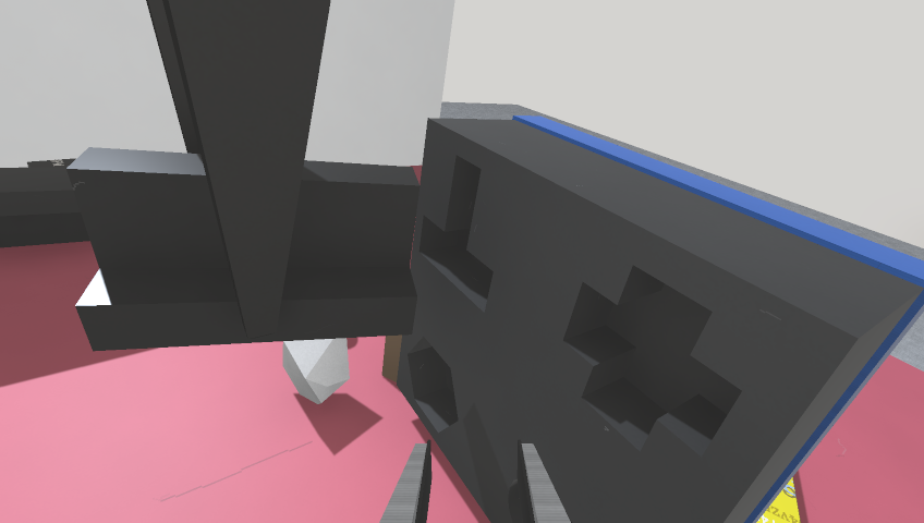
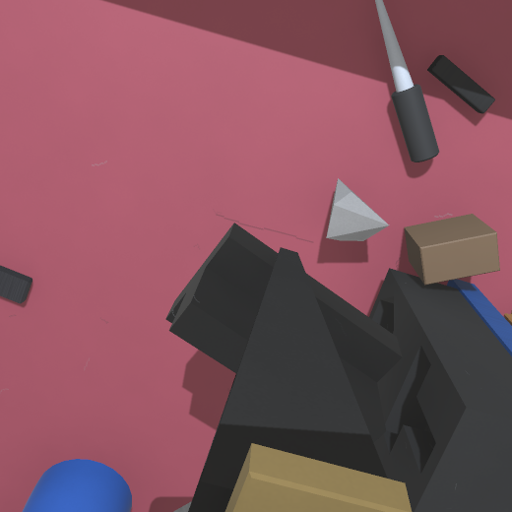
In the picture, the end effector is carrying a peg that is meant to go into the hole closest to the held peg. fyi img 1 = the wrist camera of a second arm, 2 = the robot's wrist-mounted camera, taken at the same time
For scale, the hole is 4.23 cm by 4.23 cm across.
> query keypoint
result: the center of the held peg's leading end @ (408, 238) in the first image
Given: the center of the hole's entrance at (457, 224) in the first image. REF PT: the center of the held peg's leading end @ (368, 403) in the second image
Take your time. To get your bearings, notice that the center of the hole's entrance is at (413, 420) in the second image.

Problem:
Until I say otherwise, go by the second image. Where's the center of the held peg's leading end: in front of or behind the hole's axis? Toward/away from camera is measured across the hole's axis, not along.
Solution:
Behind

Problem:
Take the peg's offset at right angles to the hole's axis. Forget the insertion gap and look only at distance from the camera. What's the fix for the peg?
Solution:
Move it toward the camera.

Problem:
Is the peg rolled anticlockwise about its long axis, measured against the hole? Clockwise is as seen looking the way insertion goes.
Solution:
No

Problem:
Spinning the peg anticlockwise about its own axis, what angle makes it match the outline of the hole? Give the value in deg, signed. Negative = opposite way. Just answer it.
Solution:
+5

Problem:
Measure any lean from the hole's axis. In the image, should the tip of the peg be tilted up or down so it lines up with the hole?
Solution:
up

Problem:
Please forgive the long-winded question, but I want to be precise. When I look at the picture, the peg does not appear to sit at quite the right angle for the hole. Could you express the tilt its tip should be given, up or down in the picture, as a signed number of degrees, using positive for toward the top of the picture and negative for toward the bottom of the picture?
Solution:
+16°

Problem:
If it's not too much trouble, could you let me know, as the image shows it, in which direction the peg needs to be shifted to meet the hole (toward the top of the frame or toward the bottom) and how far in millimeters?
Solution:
Toward the bottom of the frame, 1.5 mm

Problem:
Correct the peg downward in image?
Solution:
Yes

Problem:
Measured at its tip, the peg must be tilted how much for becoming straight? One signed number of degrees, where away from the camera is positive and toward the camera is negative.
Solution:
-10°

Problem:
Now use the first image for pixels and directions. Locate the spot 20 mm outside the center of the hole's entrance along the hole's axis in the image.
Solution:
(403, 231)

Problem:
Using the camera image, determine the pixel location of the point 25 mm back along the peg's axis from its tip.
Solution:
(323, 237)

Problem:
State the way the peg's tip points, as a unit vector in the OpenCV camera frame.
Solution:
[0.95, 0.00, 0.30]

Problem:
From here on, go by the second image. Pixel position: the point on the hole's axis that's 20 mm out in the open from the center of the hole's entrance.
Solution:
(363, 406)

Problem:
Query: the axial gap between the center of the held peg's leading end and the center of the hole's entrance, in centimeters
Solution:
1.78

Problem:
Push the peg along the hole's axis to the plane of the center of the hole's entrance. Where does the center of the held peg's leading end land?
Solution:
(412, 415)

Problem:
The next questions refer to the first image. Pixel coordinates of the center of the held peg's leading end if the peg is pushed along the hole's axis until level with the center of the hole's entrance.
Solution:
(456, 231)

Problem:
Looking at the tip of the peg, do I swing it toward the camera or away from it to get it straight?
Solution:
Away

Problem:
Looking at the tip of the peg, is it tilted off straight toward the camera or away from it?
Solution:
Toward

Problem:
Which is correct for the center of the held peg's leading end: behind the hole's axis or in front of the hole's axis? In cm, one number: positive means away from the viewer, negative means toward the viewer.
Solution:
+0.15

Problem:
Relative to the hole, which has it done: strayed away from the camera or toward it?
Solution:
away
